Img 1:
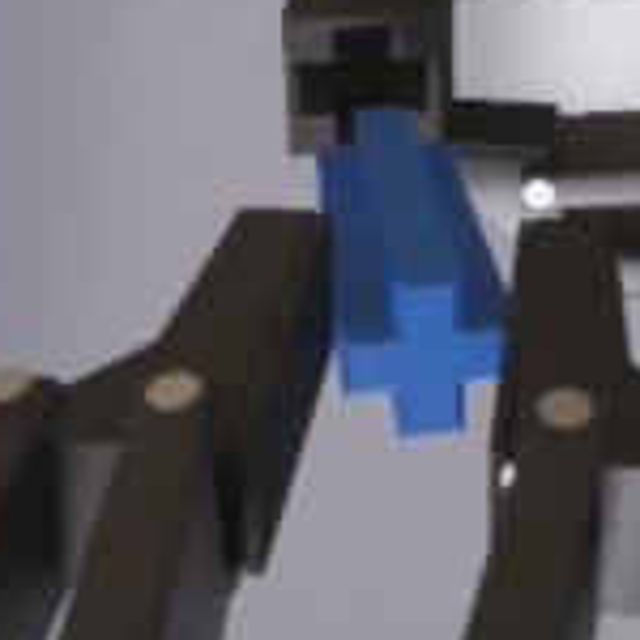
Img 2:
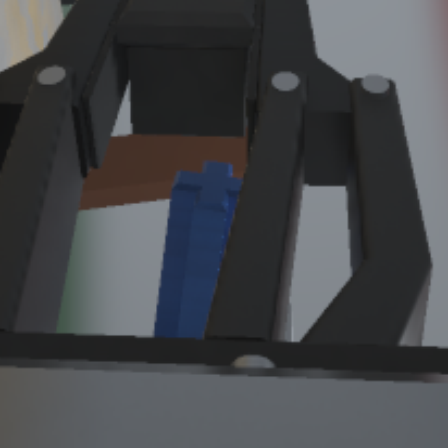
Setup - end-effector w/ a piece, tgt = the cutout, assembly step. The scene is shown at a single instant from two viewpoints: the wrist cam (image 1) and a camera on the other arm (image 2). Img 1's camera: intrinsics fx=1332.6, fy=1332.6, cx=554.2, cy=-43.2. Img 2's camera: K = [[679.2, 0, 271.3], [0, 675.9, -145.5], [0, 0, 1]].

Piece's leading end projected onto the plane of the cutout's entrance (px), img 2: [214, 114]
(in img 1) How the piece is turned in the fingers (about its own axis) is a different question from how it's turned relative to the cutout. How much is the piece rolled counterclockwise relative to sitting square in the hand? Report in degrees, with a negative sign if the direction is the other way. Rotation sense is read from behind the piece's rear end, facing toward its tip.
1
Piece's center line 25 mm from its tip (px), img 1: [400, 239]
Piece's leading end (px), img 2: [215, 181]
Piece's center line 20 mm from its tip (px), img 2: [204, 265]
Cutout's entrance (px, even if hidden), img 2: [196, 102]
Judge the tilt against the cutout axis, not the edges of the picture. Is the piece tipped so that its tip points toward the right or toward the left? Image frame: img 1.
Its tip points toward the left.
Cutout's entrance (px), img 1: [362, 87]
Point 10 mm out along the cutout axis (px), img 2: [197, 141]
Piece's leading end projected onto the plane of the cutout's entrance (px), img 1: [390, 114]
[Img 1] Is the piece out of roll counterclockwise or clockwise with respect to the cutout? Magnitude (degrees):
0°
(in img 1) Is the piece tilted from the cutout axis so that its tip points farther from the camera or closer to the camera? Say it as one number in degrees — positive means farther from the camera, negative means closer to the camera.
9
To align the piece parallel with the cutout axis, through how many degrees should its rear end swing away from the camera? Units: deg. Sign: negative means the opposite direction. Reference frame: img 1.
9
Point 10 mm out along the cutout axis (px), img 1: [356, 116]
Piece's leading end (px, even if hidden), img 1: [381, 166]
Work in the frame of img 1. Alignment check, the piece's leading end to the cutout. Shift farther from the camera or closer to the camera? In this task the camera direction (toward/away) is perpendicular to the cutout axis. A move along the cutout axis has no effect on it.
Closer
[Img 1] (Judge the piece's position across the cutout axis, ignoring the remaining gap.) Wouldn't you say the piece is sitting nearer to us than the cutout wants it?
No
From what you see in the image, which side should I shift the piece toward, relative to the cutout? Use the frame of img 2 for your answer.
The left
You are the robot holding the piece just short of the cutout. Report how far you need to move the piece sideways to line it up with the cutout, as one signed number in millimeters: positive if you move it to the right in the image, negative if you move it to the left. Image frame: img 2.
-3.8 mm
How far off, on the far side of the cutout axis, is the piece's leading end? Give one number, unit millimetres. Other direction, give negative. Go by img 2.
-4.6
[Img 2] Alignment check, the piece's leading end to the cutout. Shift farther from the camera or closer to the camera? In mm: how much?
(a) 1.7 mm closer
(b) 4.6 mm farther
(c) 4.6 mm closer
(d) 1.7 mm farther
b
